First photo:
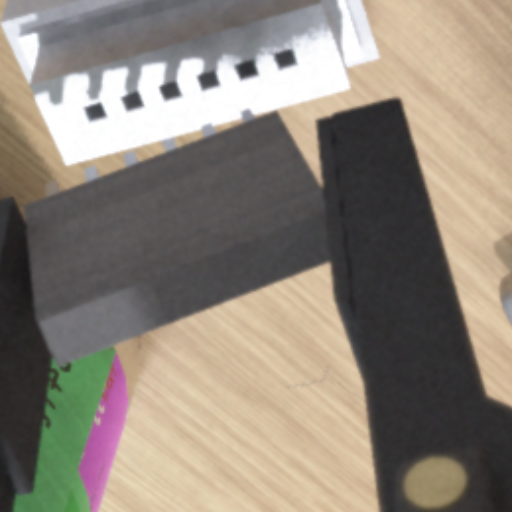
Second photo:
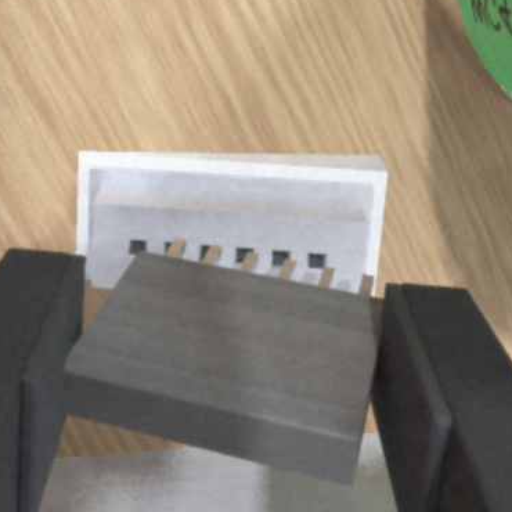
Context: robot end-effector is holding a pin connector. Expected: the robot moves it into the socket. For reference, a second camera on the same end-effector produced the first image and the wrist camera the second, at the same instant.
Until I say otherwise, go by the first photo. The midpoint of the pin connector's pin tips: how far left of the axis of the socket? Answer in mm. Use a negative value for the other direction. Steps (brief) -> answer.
Leading end at (149, 150), socket at (189, 86)
Gap along the axis ≈ 7.6 mm
Pushed straight in, it lands at (152, 116)
Its miss has a component of 35.5 px left
Scale that way ≈ 7.87 px/mm
Offset = 35.5 / 7.87 = 4.5 mm
=> +4.5
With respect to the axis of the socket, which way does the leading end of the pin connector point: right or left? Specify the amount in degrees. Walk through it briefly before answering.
Leading end at (149, 150)
30 mm back along its center line: (187, 264)
If it were straight, that would be at (137, 315)
The difference has a component of 46.7 px right
At about 9.59 px/mm, that's 46.7 / 9.59 = 4.9 mm
Its rear end leans asin(4.9 / 30) = 9° that way, so its leading end points left
=> 9° left
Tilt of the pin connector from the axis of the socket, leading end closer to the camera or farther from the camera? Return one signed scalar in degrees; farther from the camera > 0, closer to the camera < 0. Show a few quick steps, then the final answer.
Leading end at (149, 150)
30 mm back along its center line: (187, 264)
If it were straight, that would be at (137, 315)
The difference has a component of 46.7 px closer to the camera
At about 7.38 px/mm, that's 46.7 / 7.38 = 6.3 mm
Its rear end leans asin(6.3 / 30) = 12° that way, so its leading end points farther from the camera
=> +12
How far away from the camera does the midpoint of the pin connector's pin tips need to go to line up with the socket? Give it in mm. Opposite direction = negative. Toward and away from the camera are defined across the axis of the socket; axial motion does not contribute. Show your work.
The first photo: leading end at (149, 150), socket at (189, 86)
The second photo: leading end at (271, 261), socket at (226, 255)
Let g be the gap along the axis, d the offset away from the first photo's camera, and s the offset to the right in the first photo
s ≈ -4.5 mm
In the first photo it looks 8.0 mm out along the axis: 0.54 g + 0.84 d + 0.02 s = 8.0
In the second photo it looks 0.5 mm out along the axis: 0.38 g - 0.85 d - 0.37 s = 0.5
Solving: g = 7.6 mm, d = 4.8 mm
=> -4.8
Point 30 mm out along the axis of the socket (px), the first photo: (184, 236)
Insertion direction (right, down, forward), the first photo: [0.00, -0.51, 0.86]
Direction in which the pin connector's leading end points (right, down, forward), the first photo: [-0.18, -0.32, 0.93]
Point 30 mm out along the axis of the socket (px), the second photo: (223, 356)
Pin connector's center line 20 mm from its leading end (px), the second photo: (235, 344)
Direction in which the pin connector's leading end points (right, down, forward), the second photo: [0.32, -0.35, 0.88]
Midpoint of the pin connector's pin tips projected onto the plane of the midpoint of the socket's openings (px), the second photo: (269, 240)
